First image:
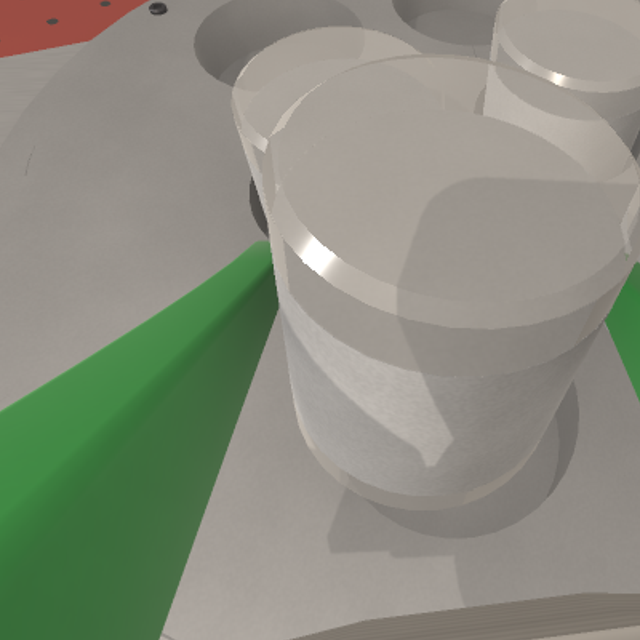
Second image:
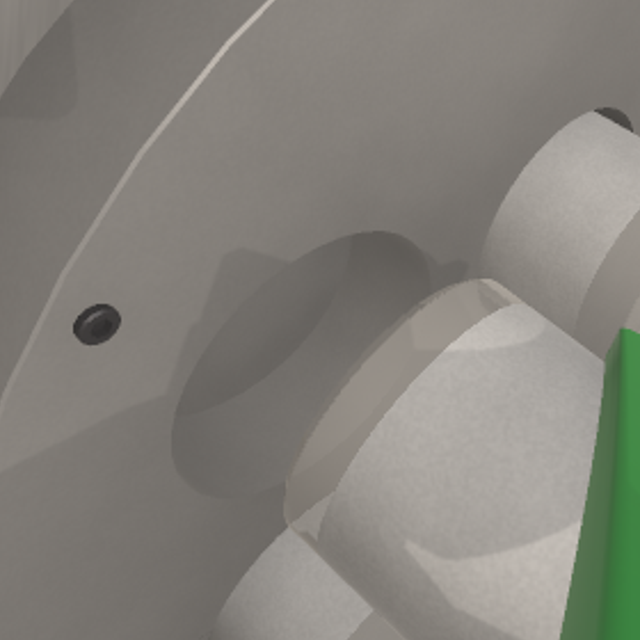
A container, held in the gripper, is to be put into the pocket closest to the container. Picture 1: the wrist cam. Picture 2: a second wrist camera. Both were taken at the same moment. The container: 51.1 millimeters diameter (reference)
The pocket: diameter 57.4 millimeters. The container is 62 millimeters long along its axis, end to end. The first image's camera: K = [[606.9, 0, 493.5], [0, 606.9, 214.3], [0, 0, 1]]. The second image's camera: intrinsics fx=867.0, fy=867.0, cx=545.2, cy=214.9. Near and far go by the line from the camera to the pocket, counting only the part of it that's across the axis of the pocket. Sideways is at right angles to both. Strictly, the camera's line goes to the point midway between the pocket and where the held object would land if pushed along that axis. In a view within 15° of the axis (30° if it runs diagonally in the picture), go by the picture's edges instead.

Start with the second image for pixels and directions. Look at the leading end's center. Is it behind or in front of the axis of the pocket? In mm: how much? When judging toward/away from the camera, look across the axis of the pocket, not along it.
in front, 6.8 mm
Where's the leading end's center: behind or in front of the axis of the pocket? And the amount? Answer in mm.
in front, 6.8 mm
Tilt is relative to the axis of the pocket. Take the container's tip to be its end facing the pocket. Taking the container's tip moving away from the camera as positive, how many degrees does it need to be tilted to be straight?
8°
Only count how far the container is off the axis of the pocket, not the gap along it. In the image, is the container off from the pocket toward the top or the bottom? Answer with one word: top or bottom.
top
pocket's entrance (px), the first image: x=458, y=401
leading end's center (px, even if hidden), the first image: x=425, y=381
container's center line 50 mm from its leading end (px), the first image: x=456, y=214
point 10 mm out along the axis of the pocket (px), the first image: x=461, y=385
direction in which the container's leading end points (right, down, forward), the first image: [-0.17, 0.68, 0.71]
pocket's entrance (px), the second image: x=316, y=366
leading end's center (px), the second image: x=395, y=397
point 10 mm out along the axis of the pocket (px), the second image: x=352, y=398
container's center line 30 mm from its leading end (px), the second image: x=533, y=513
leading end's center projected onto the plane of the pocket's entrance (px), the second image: x=320, y=332
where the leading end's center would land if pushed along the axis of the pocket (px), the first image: x=424, y=413
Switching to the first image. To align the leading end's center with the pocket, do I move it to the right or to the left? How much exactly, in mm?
right, 7.6 mm
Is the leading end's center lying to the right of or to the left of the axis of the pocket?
left
